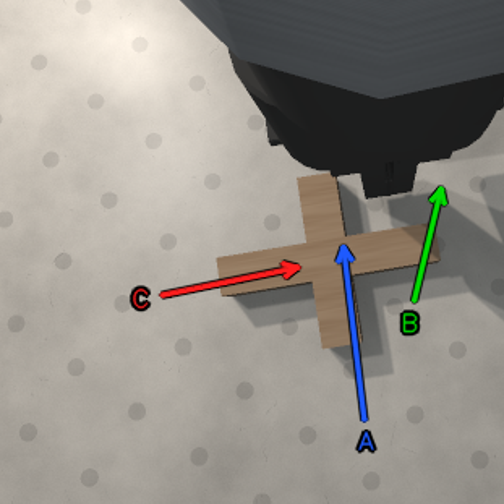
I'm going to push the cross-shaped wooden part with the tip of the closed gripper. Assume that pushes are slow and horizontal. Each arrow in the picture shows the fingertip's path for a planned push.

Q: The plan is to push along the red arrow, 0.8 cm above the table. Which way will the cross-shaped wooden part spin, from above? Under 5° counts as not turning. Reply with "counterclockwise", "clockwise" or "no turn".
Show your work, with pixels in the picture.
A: The push goes from (162, 295) to (297, 267).
In the picture, it goes mostly right.
The center of mass is at (330, 260).
The push's line passes through the center of mass.
Pushing right, through the center of mass, slides it with almost no turn.
Answer: no turn
